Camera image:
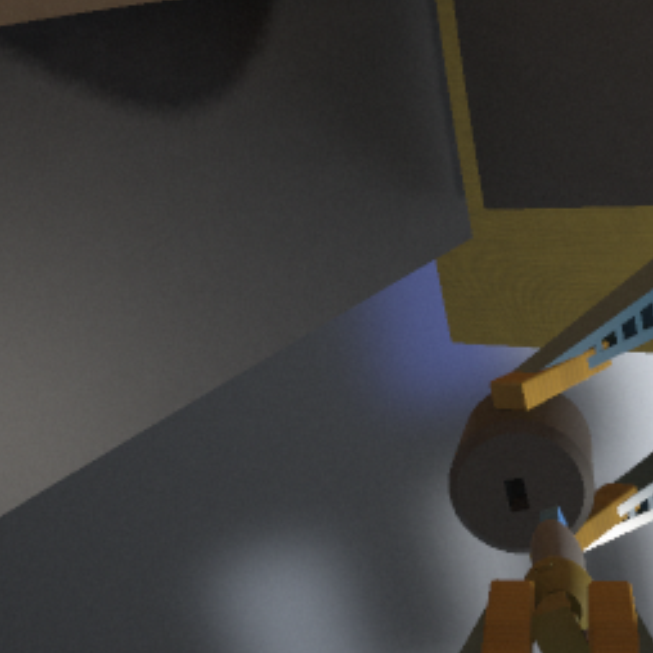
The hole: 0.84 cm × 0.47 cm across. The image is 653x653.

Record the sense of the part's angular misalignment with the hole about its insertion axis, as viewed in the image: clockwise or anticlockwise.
anticlockwise
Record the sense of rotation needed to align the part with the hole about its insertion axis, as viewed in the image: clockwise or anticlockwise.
clockwise
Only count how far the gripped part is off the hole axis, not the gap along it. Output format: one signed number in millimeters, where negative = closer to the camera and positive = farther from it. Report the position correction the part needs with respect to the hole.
3.8
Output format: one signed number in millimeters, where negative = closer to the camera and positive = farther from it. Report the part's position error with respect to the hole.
-3.8
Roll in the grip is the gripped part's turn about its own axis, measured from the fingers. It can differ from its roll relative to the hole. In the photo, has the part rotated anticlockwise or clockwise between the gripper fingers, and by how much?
It has rotated 22° anticlockwise between the fingers.
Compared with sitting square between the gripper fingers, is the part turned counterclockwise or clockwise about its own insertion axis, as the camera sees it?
Counterclockwise
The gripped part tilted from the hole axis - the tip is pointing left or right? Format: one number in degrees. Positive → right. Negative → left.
-2
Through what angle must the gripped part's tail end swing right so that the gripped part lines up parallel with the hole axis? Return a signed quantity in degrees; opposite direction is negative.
-2
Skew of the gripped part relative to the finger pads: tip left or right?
left
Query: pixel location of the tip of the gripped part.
(555, 523)
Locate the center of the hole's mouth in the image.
(516, 495)
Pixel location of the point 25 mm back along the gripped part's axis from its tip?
(558, 574)
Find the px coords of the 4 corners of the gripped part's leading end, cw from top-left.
(540, 510), (557, 504), (571, 535), (554, 541)
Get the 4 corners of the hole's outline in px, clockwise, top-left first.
(503, 480), (522, 477), (530, 509), (511, 512)
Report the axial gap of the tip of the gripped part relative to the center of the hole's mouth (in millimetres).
23.1 mm
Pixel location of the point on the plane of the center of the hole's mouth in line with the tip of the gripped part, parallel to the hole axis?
(557, 484)
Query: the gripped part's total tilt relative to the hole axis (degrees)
2°
